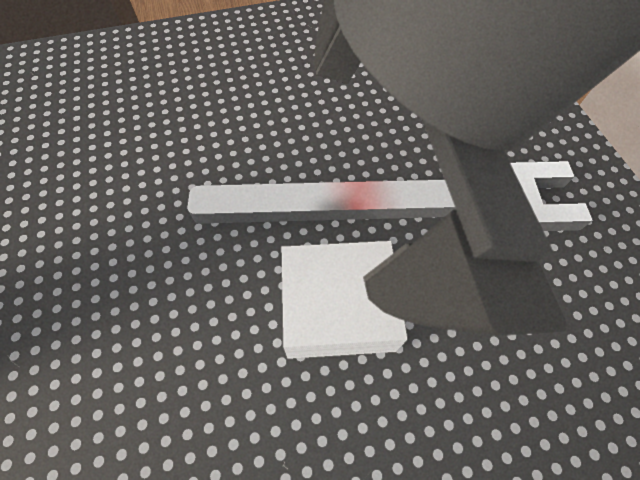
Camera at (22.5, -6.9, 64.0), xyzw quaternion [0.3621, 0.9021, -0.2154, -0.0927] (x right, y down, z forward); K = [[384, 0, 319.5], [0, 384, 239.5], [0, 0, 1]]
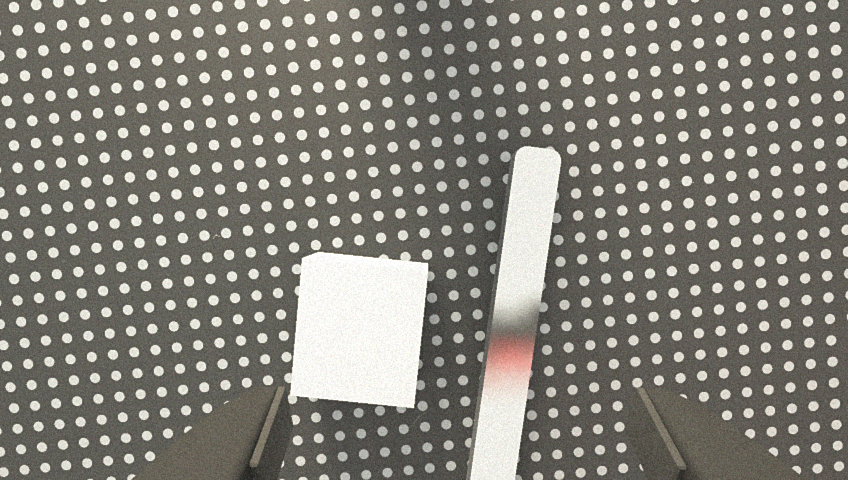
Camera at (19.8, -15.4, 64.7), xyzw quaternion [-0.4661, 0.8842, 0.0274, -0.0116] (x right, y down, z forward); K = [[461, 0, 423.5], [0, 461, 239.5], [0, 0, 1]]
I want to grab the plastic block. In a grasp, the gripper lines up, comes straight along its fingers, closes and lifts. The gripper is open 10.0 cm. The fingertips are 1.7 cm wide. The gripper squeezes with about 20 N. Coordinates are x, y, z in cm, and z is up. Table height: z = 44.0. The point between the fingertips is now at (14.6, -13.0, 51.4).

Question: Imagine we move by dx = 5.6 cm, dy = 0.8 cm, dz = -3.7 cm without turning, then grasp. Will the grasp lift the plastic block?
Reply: No.

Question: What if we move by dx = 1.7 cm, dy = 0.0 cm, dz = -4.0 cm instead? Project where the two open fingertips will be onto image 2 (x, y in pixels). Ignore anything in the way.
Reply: (295, 325) and (558, 326)

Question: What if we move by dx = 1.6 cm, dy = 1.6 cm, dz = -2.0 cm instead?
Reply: (241, 368) and (538, 370)

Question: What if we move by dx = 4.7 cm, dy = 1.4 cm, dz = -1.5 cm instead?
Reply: (184, 293) and (493, 294)

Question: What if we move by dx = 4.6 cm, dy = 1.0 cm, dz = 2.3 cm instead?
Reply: (118, 313) and (532, 315)

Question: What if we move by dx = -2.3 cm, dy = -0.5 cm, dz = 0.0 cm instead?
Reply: (348, 461) and (686, 463)

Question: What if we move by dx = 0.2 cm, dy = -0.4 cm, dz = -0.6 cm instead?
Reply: (304, 386) and (630, 387)

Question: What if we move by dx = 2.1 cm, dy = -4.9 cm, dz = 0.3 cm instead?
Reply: (383, 255) and (737, 256)
